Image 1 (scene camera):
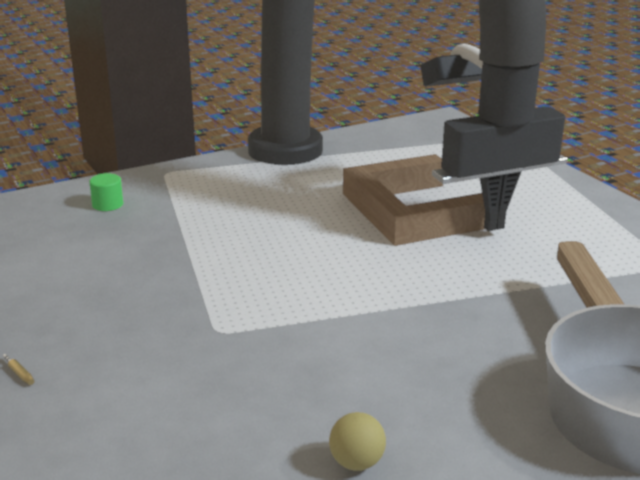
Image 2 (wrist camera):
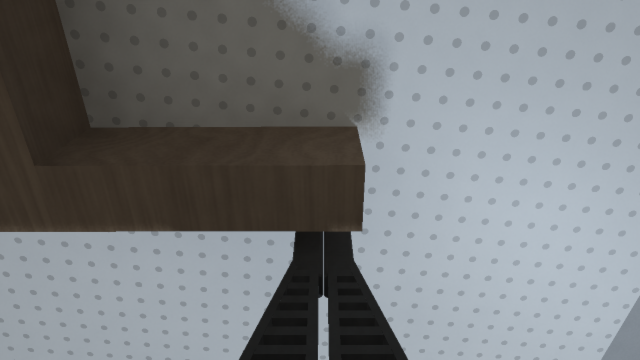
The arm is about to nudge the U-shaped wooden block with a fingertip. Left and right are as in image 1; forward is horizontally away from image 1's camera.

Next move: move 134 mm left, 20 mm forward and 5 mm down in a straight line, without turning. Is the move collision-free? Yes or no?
No
